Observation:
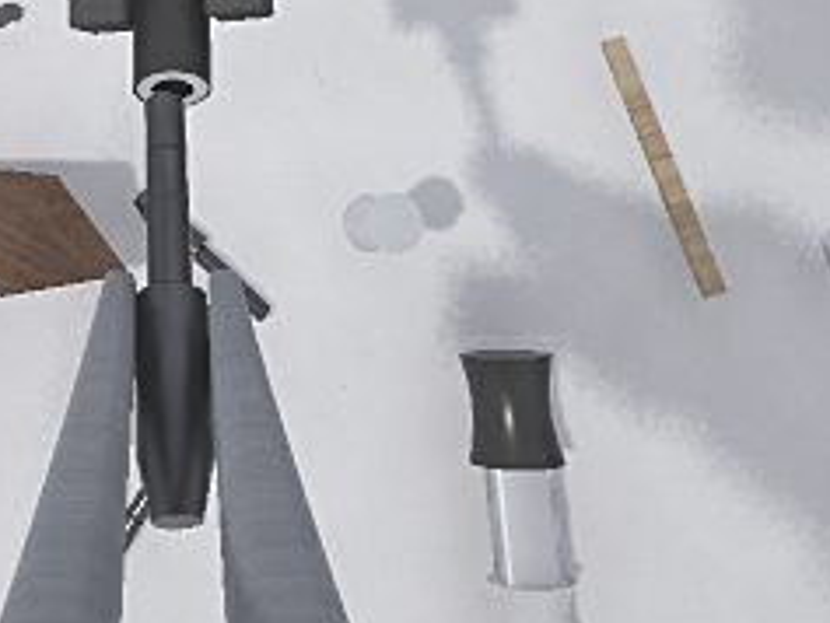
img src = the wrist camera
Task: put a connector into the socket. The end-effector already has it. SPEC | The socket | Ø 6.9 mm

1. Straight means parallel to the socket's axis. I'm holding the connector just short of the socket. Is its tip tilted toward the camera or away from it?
Away from the camera.
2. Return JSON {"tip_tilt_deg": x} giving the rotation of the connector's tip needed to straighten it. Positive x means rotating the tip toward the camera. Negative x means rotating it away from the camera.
{"tip_tilt_deg": 2}
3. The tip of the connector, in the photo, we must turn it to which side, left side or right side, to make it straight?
right
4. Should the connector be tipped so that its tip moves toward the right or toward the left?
Its tip should move toward the right.
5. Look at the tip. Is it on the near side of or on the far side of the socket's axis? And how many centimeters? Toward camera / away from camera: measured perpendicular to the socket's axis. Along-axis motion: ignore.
near side, 0.23 cm
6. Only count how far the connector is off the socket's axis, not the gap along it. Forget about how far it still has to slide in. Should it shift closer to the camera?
No
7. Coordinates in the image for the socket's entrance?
[172, 89]
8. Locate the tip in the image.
[164, 98]
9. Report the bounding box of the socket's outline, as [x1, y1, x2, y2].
[151, 78, 194, 99]
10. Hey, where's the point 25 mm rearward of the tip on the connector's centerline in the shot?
[169, 260]
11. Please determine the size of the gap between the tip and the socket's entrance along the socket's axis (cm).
0.27 cm
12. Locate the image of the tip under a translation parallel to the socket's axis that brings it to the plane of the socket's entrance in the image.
[164, 82]
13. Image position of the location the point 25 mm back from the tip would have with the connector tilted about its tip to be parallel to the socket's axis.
[164, 262]
